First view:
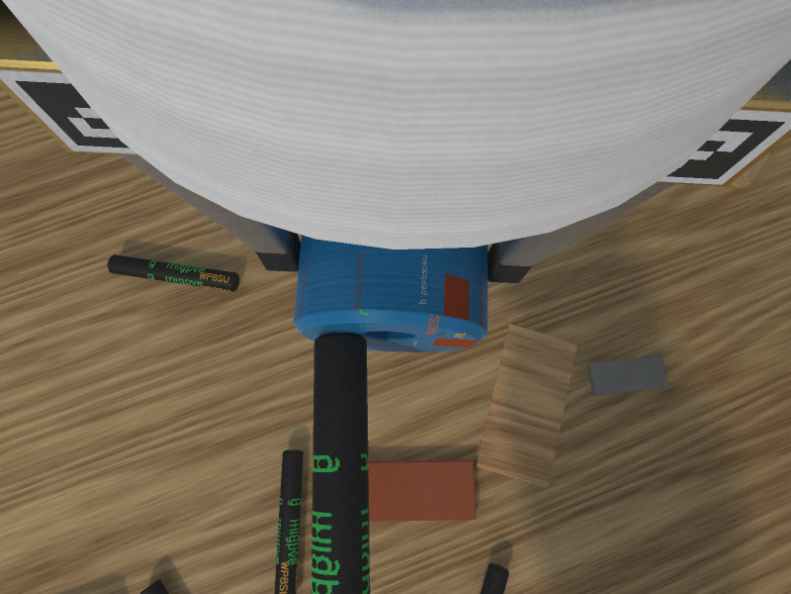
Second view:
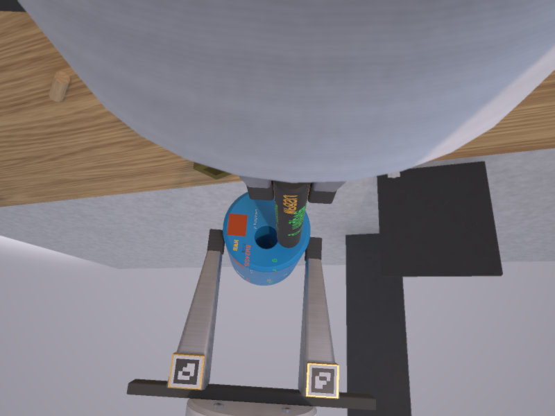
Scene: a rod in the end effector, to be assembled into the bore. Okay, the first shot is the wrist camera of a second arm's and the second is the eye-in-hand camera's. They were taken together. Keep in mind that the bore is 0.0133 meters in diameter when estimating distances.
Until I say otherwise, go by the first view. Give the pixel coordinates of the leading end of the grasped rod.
(340, 336)
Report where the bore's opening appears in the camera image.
(389, 336)
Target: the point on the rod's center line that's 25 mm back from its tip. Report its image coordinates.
(340, 440)
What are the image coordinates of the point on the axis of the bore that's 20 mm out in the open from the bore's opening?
(385, 418)
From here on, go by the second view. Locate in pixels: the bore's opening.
(266, 236)
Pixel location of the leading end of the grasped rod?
(288, 237)
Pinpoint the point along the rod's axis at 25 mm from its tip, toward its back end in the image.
(289, 224)
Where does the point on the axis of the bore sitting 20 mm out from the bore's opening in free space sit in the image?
(267, 227)
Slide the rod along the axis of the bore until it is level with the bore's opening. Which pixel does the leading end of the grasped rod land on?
(288, 237)
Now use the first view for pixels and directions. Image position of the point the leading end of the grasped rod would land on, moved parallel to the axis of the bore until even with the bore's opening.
(340, 334)
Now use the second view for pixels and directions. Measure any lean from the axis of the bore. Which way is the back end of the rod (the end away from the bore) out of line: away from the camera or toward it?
Toward it
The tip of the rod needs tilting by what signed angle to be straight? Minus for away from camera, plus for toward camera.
+2°
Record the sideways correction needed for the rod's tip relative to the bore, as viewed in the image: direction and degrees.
Left, 4°
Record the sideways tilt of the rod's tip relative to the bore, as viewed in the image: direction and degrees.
Right, 4°
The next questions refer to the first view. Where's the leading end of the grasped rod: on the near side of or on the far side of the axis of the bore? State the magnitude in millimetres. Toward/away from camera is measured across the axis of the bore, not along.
1.4 mm to the far side
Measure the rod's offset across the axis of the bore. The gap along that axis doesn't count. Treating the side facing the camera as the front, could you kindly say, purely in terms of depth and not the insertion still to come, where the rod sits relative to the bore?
Behind it
